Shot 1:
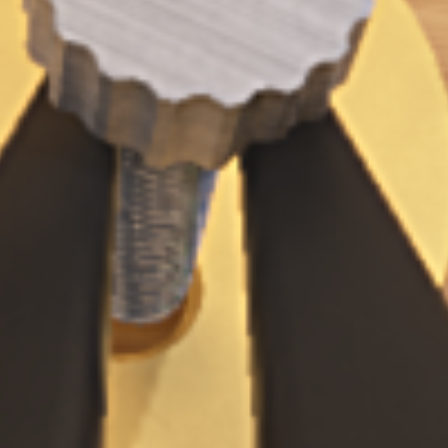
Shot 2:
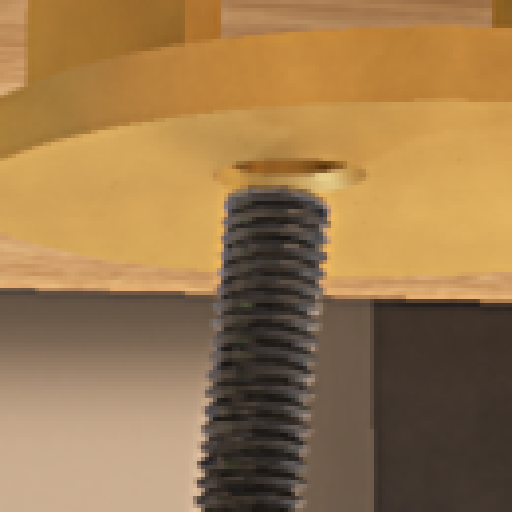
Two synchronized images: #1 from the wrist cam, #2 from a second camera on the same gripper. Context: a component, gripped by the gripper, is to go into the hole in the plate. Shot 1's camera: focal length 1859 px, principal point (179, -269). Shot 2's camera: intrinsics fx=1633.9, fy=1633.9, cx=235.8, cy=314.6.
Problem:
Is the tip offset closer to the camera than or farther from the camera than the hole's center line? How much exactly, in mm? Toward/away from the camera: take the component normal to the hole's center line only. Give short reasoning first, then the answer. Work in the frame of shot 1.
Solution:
Shot 1: tip at (136, 272), hole at (125, 289)
Shot 2: tip at (278, 201), hole at (289, 177)
Let g be the gap along the axis, d the offset away from shot 1's camera, and s the offset to the right in shot 1
s ≈ 1.1 mm
In shot 1 it looks 1.4 mm out along the axis: 0.48 g + 0.88 d - 0.01 s = 1.4
In shot 2 it looks 2.2 mm out along the axis: 0.98 g + 0.22 d = 2.2
Solving: g = 2.1 mm, d = 0.4 mm
So: farther, 0.4 mm

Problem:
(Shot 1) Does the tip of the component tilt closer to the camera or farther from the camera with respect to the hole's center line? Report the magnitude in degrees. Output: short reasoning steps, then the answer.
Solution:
If it were straight, the component would be seen about 29° from end-on
It's seen about 22° from end-on
Its rear end leans 29 - 22 = 7° closer to the camera, so its tip points farther from the camera
So: farther, 7°
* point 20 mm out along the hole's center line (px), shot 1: (121, 169)
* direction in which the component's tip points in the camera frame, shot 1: [-0.10, 0.62, 0.78]
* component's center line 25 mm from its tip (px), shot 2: (252, 471)
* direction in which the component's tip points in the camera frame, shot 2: [0.10, -0.96, 0.26]
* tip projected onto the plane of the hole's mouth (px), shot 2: (278, 178)
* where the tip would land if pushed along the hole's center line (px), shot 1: (137, 284)
